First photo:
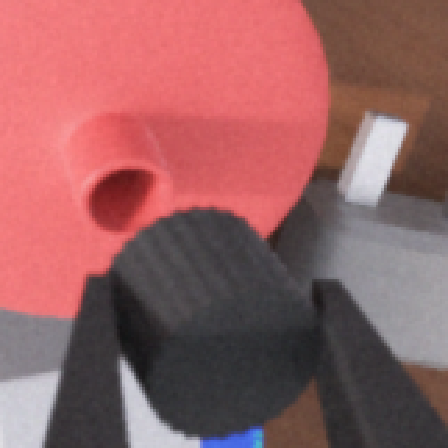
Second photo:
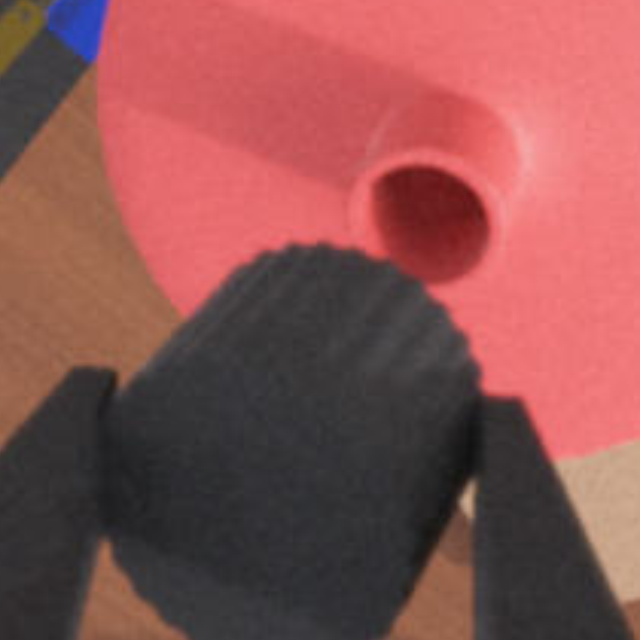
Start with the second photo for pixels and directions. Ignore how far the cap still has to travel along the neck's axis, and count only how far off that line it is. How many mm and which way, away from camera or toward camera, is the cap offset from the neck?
2 mm away from the camera.
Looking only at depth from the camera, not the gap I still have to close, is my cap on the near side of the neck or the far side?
It's on the far side.
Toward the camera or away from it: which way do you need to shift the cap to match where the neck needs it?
Toward
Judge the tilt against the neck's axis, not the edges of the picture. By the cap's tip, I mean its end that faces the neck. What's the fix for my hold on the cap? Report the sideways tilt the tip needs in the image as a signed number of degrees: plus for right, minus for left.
-9°
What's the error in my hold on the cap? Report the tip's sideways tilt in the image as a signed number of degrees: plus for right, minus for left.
9°
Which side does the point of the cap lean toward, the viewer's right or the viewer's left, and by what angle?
The viewer's right, 9°
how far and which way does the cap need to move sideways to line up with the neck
2 mm right
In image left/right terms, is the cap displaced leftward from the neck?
Yes
